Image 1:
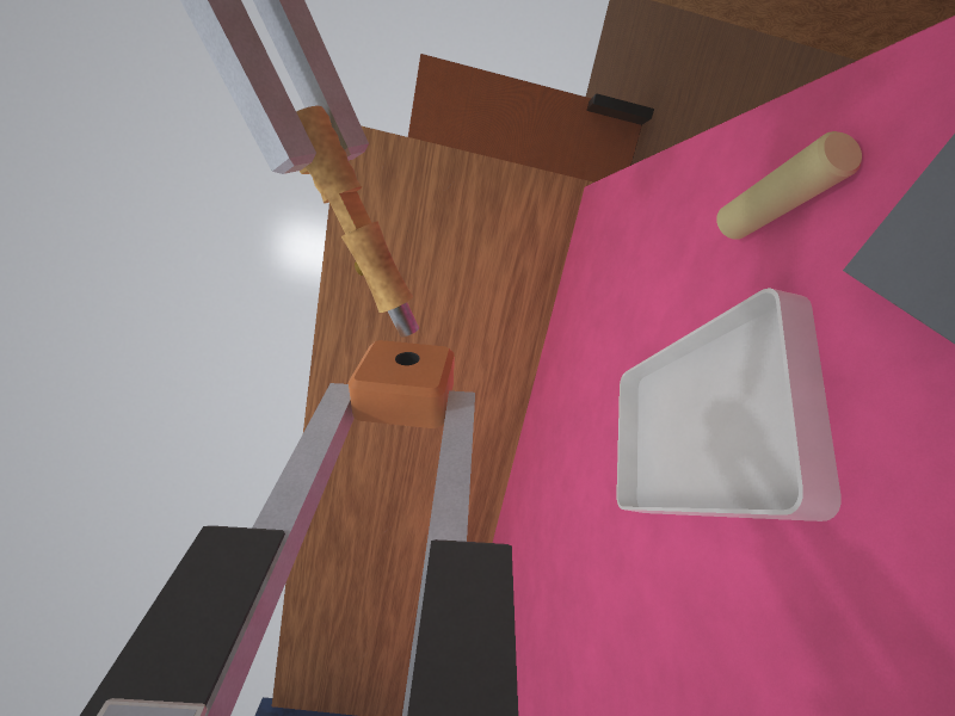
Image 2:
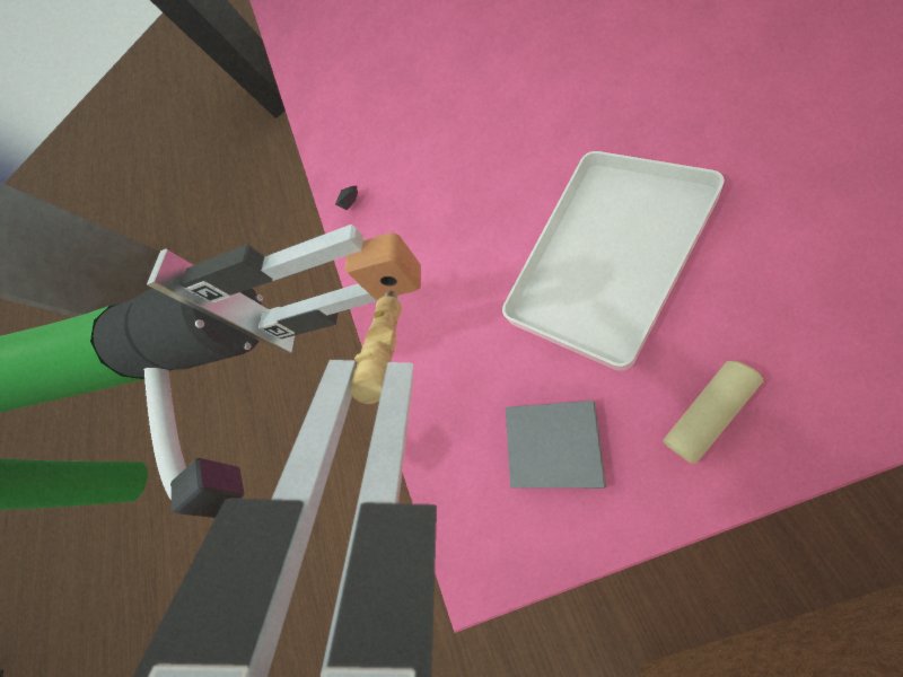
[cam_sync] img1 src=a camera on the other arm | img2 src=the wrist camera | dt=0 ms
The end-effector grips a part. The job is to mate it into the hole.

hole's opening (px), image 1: (407, 358)
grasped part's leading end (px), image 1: (410, 332)
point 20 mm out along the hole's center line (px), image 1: (405, 309)
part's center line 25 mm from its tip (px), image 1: (377, 266)
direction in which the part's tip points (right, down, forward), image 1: [0.38, 0.86, 0.34]
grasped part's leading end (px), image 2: (391, 296)
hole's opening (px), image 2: (388, 281)
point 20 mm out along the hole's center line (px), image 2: (386, 313)
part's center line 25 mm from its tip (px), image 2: (385, 322)
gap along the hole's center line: 9.9 mm
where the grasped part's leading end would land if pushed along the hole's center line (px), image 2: (392, 281)
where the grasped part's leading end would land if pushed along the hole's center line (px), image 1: (410, 355)

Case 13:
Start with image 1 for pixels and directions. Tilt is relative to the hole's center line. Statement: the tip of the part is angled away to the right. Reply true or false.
true

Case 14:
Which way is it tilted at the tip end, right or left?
right

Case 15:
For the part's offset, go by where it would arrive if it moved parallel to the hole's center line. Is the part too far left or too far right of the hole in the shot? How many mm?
Right, 1.3 mm

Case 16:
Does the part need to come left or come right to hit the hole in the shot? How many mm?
Left, 1.3 mm

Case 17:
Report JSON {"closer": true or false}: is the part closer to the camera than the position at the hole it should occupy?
{"closer": false}

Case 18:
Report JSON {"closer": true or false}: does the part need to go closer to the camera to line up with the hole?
{"closer": true}

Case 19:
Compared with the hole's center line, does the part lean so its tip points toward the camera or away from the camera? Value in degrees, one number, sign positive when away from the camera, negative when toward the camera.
-16

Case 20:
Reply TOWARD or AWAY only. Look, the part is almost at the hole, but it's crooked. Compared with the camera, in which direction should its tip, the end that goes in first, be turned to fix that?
AWAY

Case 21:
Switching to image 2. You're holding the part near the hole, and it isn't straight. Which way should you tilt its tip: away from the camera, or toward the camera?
toward
